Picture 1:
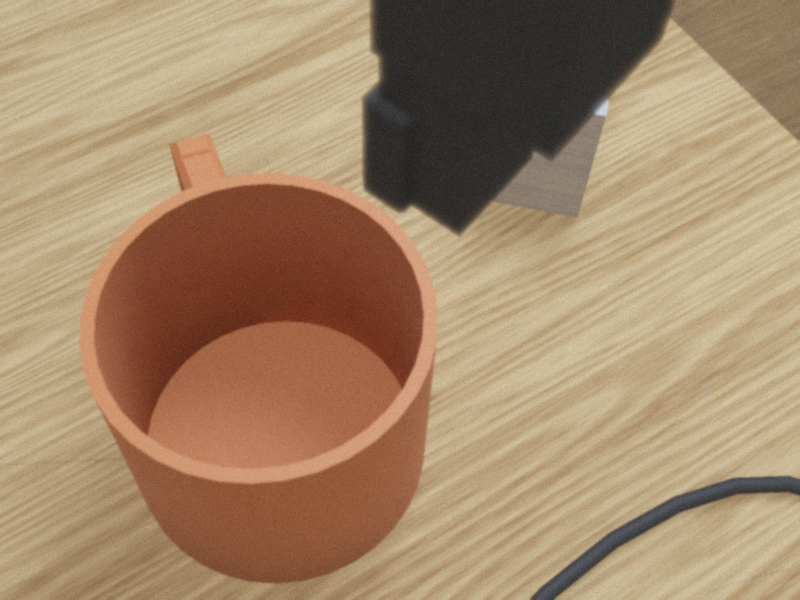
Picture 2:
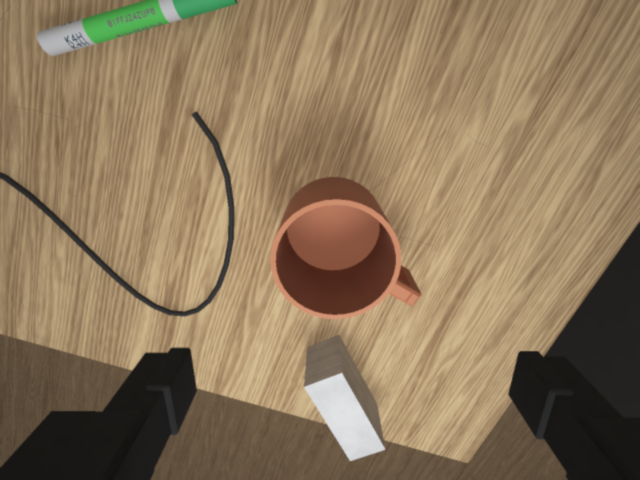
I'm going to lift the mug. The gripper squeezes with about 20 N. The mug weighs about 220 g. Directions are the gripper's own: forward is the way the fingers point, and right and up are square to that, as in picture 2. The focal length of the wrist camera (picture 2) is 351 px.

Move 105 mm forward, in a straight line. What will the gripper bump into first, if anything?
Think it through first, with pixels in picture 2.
Path of the gripper's tip: [352, 371] to [339, 252]
Height above the table: 196 mm to 91 mm
Nothing is in the way.
Answer: Nothing

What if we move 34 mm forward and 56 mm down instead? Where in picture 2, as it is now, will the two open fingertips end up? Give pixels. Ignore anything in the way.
[232, 413] and [454, 416]

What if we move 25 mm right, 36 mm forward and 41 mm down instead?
[283, 386] and [510, 389]
